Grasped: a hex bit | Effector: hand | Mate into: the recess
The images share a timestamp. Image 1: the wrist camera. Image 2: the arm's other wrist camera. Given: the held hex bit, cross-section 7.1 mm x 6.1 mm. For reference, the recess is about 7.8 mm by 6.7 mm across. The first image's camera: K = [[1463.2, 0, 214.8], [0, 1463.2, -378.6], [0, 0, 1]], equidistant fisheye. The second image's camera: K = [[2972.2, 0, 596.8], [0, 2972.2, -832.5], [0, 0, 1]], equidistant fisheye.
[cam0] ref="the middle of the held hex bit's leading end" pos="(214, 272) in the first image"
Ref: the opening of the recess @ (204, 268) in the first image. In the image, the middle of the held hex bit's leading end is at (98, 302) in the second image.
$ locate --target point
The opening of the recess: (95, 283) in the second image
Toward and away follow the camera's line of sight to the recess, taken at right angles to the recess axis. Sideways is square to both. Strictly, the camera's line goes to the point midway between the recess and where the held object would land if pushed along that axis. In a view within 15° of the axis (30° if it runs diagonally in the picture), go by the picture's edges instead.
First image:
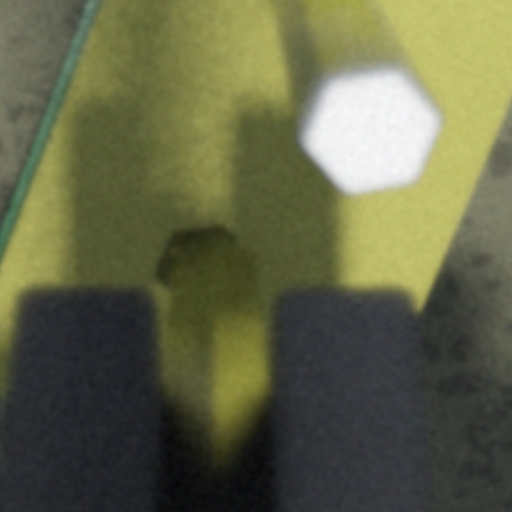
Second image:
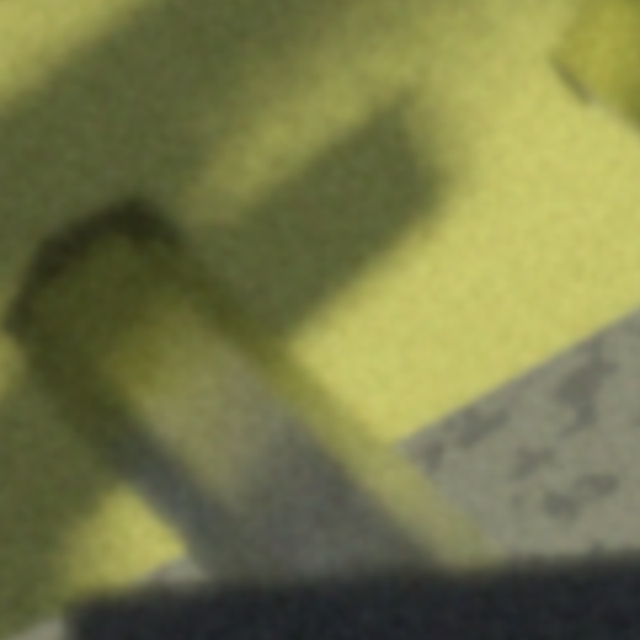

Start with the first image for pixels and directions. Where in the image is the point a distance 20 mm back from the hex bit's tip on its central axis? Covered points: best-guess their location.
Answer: (214, 385)
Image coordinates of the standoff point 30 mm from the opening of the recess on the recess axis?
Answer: (201, 459)
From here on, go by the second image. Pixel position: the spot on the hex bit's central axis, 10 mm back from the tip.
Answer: (272, 483)
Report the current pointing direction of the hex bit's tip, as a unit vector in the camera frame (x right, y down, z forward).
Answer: [-0.65, -0.34, 0.68]
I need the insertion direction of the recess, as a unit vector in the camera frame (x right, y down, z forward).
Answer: [-0.64, -0.35, 0.68]
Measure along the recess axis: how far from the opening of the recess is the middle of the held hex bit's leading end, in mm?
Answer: 0.2 mm
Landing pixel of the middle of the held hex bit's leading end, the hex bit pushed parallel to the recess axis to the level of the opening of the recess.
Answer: (95, 299)
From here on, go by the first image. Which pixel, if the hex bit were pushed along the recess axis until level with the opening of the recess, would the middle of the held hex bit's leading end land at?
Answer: (214, 271)
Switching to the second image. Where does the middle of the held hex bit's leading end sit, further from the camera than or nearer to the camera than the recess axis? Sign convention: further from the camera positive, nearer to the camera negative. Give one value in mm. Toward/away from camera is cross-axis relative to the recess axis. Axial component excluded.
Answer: 0.7
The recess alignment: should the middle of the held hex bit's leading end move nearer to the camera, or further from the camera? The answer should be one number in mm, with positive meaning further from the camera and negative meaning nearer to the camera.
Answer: -0.7
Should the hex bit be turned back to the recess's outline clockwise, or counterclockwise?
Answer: clockwise
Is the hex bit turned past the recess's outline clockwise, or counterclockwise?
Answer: counterclockwise
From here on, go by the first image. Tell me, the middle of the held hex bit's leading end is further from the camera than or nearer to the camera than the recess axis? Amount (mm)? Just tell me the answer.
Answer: 0.3 mm further
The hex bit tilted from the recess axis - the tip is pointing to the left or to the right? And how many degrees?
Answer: 0 deg
